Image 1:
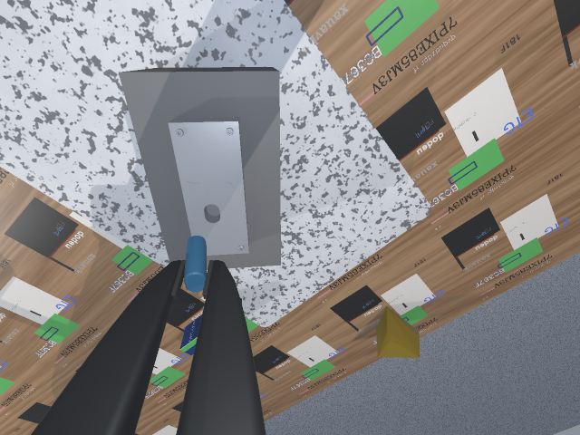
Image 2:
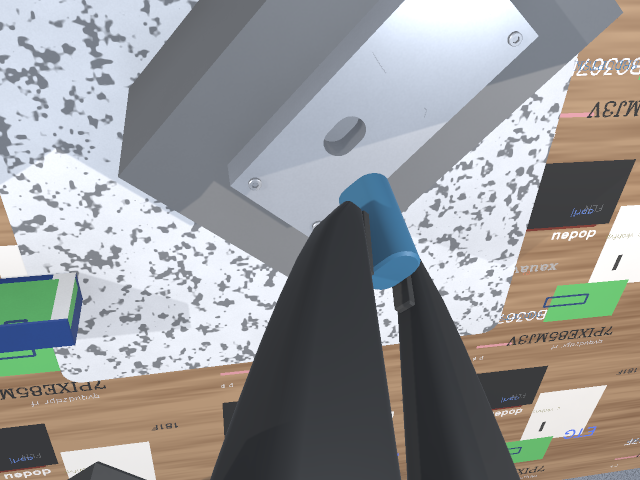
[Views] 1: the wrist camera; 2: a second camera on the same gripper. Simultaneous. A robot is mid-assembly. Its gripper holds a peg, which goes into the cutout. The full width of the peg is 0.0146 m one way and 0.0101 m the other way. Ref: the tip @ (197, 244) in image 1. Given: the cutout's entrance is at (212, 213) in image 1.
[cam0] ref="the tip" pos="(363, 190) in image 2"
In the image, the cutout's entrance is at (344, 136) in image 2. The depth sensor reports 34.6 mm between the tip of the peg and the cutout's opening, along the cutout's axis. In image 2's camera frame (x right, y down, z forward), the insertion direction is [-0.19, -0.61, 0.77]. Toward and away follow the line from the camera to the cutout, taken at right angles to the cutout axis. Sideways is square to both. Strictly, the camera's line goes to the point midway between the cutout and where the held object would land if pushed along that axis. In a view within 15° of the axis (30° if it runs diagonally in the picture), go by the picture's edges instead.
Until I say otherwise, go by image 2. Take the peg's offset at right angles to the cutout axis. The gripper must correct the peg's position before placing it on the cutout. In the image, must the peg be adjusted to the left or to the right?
To the right
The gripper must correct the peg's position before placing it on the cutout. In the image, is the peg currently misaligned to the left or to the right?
To the left
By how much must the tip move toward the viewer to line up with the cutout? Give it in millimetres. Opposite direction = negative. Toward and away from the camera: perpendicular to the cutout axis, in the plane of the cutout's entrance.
-3.7
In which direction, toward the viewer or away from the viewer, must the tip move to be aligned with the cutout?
Away
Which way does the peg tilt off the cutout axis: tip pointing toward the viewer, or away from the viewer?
Toward
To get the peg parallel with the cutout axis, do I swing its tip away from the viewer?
Yes
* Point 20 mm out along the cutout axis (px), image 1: (207, 230)
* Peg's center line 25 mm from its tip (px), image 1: (195, 278)
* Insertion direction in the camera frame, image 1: [-0.09, -0.50, 0.86]
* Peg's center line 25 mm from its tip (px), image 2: (388, 262)
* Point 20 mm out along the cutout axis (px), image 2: (359, 170)
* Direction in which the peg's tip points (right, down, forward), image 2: [-0.20, -0.73, 0.65]
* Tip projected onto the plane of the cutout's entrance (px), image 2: (336, 129)
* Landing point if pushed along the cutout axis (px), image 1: (206, 214)
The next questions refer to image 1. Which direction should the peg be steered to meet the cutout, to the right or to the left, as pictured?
It should be steered to the right.
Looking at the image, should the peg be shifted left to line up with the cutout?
No
